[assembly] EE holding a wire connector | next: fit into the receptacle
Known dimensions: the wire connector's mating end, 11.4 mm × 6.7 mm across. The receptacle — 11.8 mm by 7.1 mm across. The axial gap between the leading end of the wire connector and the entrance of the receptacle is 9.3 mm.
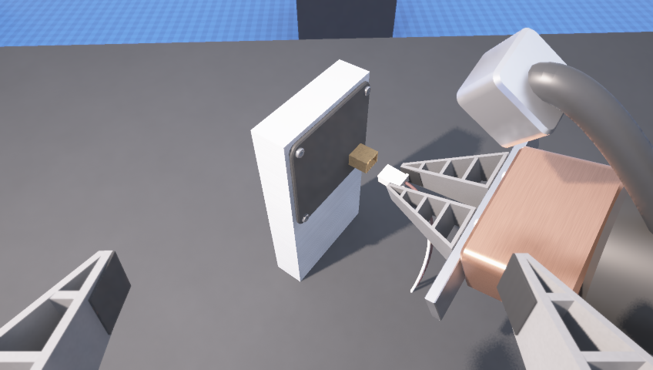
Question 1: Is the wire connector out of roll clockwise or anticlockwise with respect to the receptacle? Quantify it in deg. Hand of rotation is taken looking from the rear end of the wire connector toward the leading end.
Hard to tell from this view: probably between 4° anticlockwise and 32° anticlockwise. I'd look again from closer, or from another side.
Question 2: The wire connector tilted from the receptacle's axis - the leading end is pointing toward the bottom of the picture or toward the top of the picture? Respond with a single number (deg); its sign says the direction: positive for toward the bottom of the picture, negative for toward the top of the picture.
-3
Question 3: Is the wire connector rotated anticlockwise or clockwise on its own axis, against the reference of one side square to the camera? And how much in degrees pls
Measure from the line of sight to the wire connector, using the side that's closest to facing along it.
Can't tell exactly from this view: probably between 39° clockwise and 10° clockwise. A closer look or another angle would help.
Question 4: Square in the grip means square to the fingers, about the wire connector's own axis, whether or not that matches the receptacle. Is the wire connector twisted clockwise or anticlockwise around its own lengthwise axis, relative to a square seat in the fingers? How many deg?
Can't tell exactly from this view: probably between 6° clockwise and 22° anticlockwise. A closer look or another angle would help.
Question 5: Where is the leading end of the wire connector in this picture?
x=382, y=172
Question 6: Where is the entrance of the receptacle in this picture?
x=372, y=162
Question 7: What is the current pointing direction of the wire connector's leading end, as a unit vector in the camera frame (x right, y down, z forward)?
[-0.74, -0.48, 0.46]
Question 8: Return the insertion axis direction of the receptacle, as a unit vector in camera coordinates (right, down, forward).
[-0.81, -0.44, 0.39]
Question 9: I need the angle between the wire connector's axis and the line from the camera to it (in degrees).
68
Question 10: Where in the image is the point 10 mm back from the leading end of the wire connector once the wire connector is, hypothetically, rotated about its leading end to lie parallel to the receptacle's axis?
x=395, y=179
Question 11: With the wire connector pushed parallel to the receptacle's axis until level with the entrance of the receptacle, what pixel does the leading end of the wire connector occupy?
x=371, y=166
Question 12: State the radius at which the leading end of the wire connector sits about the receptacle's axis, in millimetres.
3.4
